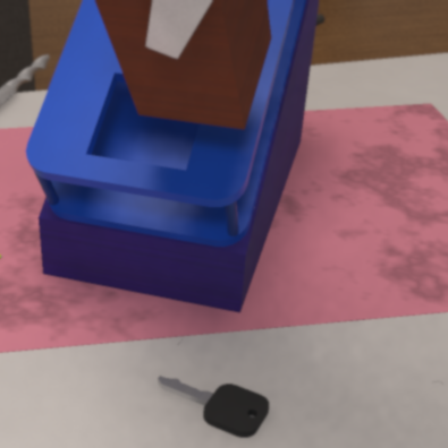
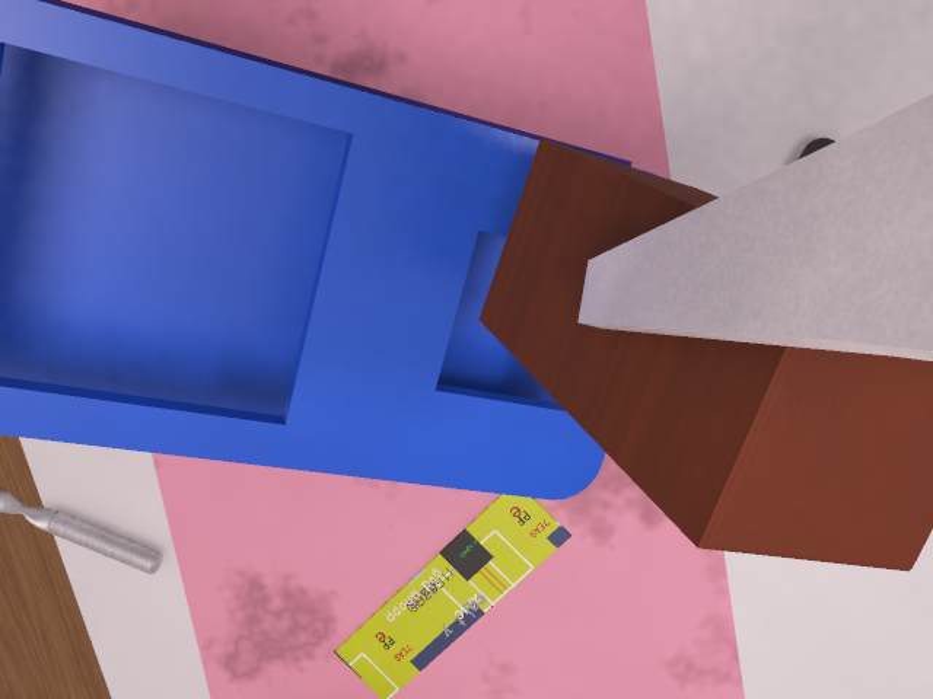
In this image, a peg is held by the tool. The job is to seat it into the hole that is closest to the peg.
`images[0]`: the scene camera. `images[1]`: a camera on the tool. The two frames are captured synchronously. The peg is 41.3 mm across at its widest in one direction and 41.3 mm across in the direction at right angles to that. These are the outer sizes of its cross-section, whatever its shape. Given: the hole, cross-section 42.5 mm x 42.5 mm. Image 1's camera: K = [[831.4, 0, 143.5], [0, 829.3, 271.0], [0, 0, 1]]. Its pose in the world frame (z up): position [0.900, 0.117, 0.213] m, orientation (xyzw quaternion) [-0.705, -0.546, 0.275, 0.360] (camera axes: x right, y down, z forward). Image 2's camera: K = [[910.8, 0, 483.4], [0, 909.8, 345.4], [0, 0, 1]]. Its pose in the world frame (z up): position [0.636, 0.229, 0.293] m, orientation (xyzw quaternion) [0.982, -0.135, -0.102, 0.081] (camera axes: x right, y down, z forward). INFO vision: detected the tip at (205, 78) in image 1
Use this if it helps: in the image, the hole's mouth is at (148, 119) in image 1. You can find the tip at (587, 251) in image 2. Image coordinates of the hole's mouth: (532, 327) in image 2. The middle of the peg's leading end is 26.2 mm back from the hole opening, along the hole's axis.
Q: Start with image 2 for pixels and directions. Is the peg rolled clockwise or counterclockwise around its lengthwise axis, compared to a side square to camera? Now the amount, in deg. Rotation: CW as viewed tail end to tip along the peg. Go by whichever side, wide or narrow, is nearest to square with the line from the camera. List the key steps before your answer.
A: Across its tip, its midline runs from (558, 330) to (617, 168)
Square to the camera, that would run from (540, 323) to (635, 177)
So it's rolled about 15° counterclockwise
So: 15° counterclockwise
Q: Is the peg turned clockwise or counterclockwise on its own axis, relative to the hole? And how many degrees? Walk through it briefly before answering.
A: Across its tip, its midline runs from (558, 330) to (617, 168)
Matched to the hole, that would run from (560, 331) to (615, 167)
So it's rolled about 2° clockwise
So: 2° clockwise
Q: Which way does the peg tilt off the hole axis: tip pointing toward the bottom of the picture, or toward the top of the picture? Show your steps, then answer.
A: Tip at (587, 251)
50 mm back along its center line: (709, 330)
If it were straight, that would be at (703, 312)
The difference has a component of 19.5 px toward the bottom of the picture
At about 5.43 px/mm, that's 19.5 / 5.43 = 3.6 mm
Its tail end leans asin(3.6 / 50) = 4° that way, so its tip points toward the top of the picture
So: Up
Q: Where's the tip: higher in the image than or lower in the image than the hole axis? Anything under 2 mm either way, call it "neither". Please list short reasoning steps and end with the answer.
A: Tip at (587, 251), hole at (532, 327)
Gap along the axis ≈ 26.2 mm
Pushed straight in, it lands at (544, 229)
Its miss has a component of 96.7 px toward the top of the picture
Scale that way ≈ 3.8 px/mm
Offset = 96.7 / 3.8 = 25.4 mm
So: Higher
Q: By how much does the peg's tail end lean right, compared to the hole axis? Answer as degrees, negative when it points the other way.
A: 2
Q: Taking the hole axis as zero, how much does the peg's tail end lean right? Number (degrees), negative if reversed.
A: 2
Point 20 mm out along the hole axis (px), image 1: (141, 89)
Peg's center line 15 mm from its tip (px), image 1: (199, 53)
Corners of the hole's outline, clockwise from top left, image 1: (114, 72), (210, 85), (185, 170), (85, 154)
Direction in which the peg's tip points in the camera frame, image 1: [0.21, 0.40, 0.89]
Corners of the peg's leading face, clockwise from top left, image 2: (541, 144), (688, 190), (627, 346), (483, 314)
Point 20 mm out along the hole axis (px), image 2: (562, 351)
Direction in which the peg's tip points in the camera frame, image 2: [-0.34, -0.37, 0.87]
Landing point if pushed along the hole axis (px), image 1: (210, 119)
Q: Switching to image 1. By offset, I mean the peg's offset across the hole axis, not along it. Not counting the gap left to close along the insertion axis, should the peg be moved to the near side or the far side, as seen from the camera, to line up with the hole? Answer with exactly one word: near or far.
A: far
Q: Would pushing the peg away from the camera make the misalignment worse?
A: No
